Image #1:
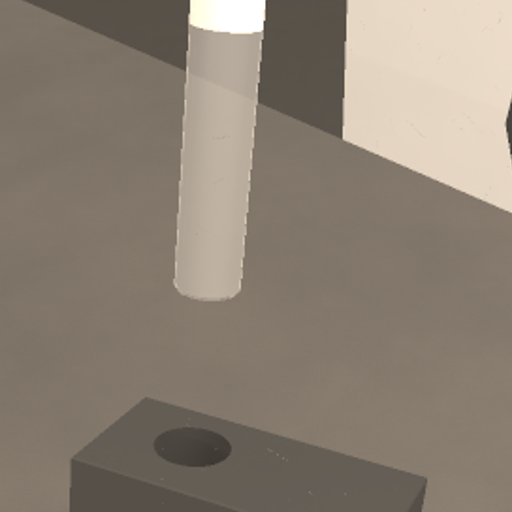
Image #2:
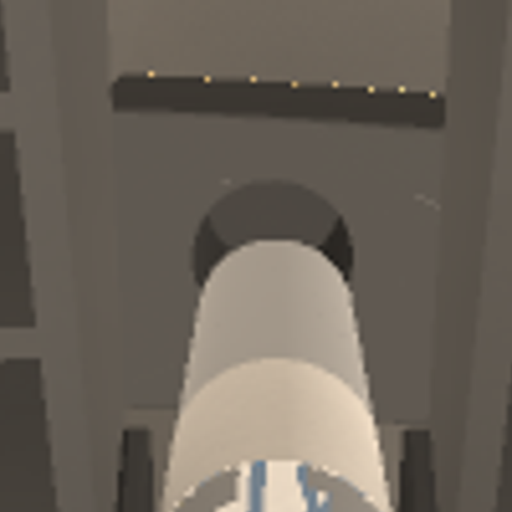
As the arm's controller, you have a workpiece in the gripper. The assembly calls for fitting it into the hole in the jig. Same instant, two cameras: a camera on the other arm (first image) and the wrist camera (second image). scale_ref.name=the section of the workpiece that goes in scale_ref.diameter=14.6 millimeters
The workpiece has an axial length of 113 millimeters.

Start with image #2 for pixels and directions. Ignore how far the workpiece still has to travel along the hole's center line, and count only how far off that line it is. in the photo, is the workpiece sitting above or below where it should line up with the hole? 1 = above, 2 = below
1
